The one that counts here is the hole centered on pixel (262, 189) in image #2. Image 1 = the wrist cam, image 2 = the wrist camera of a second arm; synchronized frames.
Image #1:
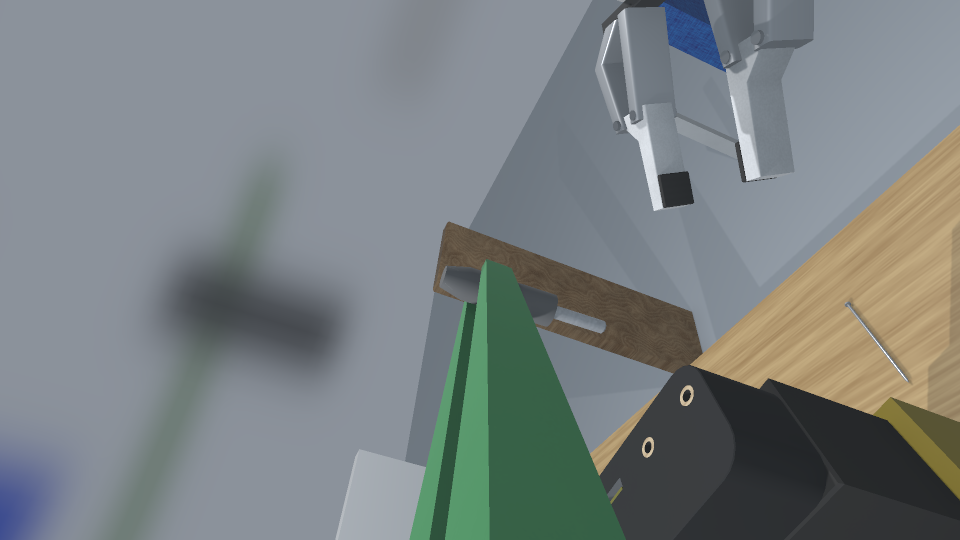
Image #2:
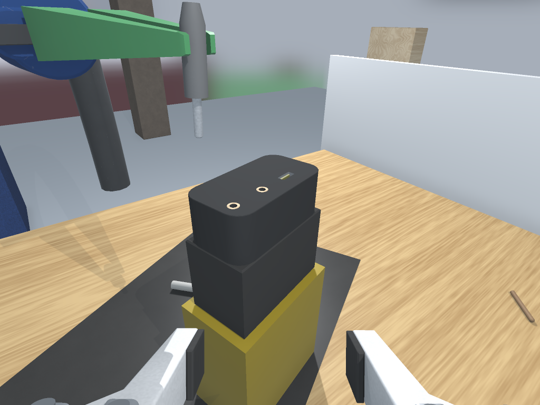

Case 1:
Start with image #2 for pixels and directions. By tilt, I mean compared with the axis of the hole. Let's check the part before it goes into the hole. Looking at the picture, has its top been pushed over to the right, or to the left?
Right

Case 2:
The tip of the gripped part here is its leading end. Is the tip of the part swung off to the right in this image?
No.

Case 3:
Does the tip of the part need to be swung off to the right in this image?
Yes.

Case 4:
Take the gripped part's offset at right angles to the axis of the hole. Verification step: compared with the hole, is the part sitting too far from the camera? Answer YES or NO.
NO

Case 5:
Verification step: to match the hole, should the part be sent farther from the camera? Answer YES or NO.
YES

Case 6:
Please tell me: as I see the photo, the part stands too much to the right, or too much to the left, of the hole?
Too much to the left

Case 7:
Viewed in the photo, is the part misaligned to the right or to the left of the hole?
Left

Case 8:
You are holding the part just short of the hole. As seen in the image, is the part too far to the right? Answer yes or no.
No
